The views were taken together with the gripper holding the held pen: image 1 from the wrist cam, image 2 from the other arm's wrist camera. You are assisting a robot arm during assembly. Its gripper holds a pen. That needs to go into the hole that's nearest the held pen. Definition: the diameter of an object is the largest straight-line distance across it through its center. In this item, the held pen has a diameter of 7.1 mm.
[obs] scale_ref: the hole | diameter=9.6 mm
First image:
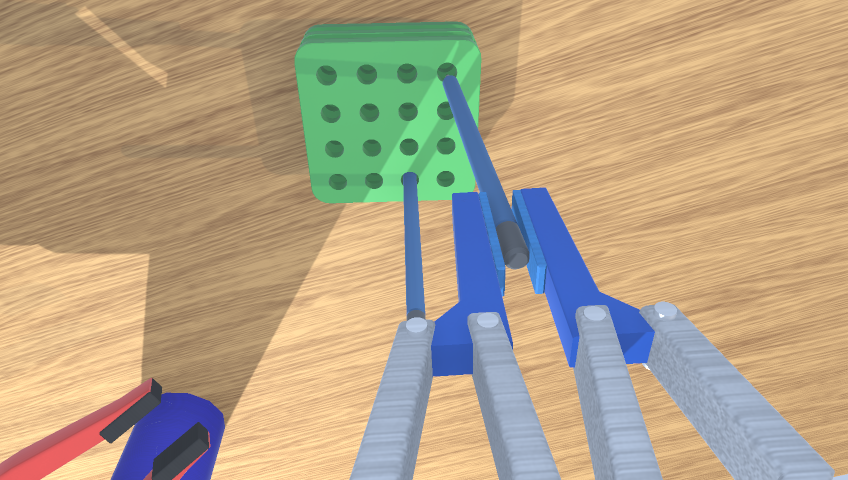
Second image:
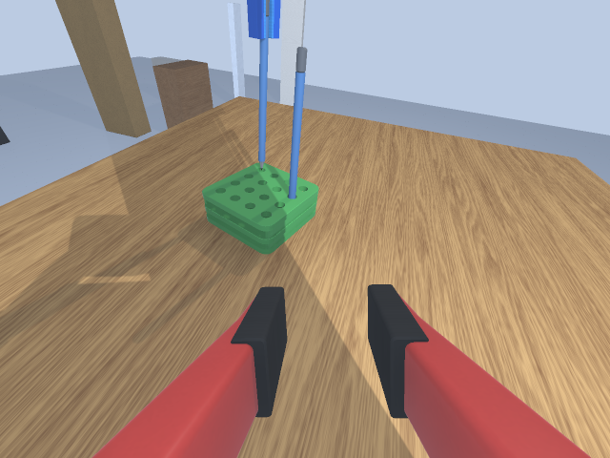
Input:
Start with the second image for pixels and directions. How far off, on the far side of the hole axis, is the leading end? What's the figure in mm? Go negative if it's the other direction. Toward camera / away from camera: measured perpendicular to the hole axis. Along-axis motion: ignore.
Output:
-0.6
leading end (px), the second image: (261, 170)
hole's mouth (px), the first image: (447, 72)
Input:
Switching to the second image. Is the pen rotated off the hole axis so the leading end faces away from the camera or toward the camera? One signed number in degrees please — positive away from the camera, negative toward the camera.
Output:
-2
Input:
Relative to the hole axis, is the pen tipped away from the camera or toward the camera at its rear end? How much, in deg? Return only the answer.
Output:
2° away
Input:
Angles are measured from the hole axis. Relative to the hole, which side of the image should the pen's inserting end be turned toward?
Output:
Right
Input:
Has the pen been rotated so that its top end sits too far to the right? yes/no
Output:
yes
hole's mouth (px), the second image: (260, 169)
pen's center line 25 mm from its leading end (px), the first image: (454, 93)
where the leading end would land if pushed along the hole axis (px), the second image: (261, 170)
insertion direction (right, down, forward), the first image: [-0.04, -0.57, 0.82]
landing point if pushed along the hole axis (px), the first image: (447, 74)
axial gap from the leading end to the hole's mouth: 0.2 mm
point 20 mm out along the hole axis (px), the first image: (450, 87)
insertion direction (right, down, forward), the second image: [-0.09, 0.77, 0.63]
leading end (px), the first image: (447, 75)
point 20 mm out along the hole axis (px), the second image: (260, 152)
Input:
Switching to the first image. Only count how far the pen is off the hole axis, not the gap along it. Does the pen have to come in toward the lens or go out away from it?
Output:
in
